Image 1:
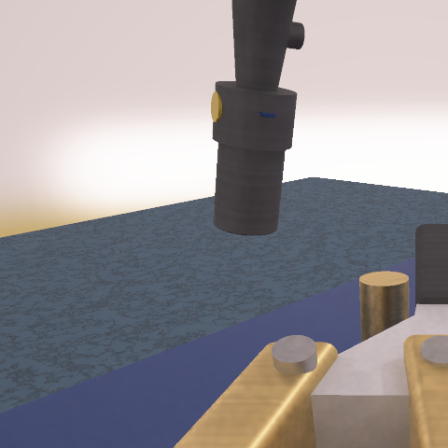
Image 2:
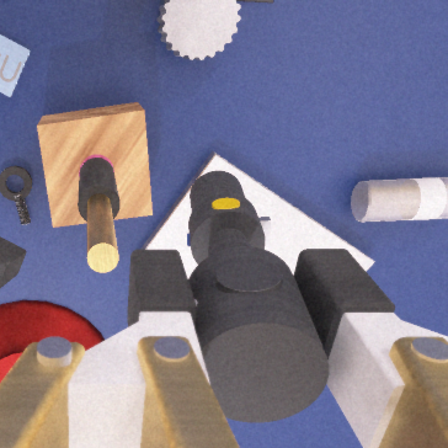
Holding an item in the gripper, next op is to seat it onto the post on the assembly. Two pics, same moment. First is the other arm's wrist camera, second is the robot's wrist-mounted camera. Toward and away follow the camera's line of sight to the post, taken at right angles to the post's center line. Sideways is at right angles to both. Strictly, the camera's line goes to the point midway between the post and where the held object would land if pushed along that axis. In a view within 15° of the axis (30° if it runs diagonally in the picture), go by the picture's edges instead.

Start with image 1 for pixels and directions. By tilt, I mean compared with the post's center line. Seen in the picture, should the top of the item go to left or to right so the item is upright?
left

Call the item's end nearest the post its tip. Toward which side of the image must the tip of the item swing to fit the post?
Right

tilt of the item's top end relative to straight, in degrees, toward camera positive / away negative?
+4°

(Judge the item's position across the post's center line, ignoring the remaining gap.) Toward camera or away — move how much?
23 mm toward the camera.

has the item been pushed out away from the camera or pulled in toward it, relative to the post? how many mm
pushed out away from the camera, 23 mm

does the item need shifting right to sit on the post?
yes

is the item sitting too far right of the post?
no

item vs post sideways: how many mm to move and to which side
26 mm, right
